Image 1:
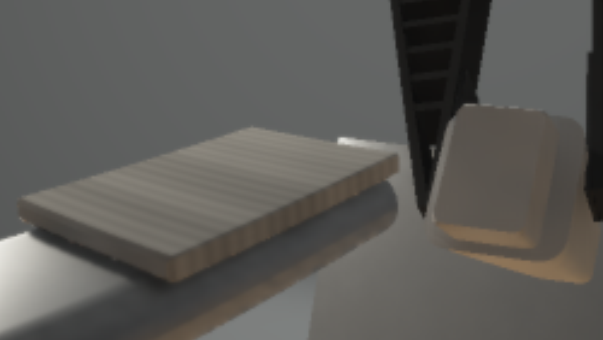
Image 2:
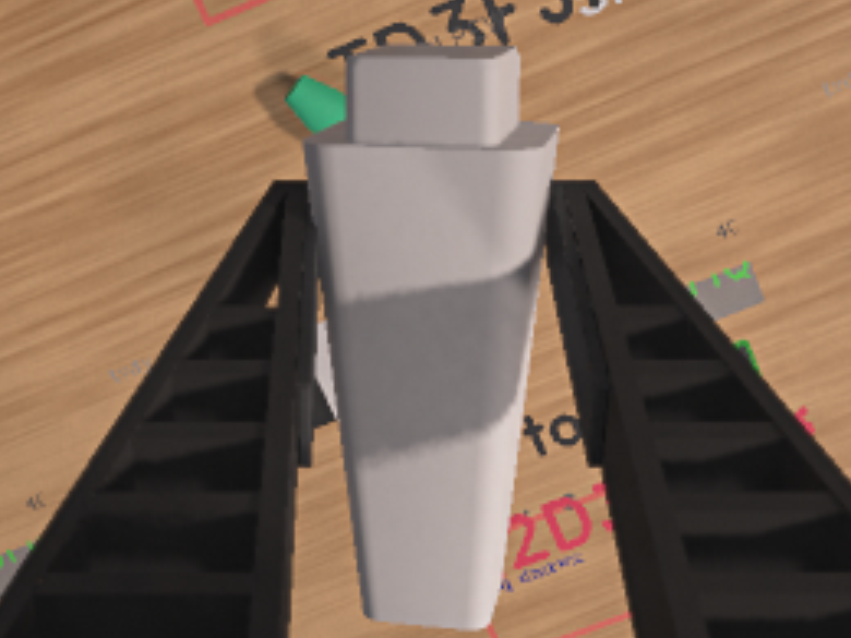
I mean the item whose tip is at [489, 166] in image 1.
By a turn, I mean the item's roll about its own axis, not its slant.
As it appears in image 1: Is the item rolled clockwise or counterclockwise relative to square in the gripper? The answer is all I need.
clockwise
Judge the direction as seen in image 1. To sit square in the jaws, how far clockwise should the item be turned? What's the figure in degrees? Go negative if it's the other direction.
-12
